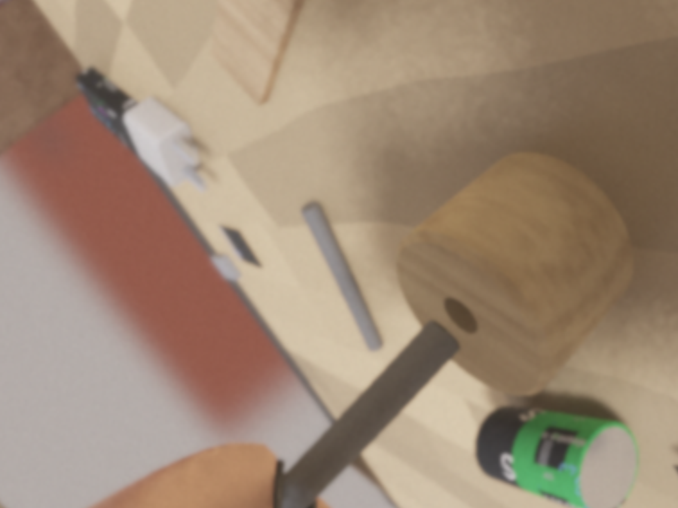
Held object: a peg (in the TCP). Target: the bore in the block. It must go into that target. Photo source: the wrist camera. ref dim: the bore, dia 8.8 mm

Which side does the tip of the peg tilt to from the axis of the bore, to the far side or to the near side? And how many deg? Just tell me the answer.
18 degrees to the near side

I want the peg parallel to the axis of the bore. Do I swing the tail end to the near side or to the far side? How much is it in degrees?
18 degrees to the near side

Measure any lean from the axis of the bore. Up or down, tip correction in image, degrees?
Down 4°

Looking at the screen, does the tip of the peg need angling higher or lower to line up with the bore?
Lower

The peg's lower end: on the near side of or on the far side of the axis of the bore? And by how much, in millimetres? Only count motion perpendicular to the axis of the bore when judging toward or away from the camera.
0.5 mm to the far side
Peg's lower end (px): (447, 332)
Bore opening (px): (460, 315)
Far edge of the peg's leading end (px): (445, 333)
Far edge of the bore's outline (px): (453, 322)
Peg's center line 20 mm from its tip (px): (375, 408)
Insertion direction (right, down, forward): [0.75, -0.65, 0.16]
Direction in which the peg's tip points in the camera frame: [0.67, -0.73, -0.14]
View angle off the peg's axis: 83 degrees
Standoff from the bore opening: 4.3 mm
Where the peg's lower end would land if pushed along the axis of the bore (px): (461, 318)
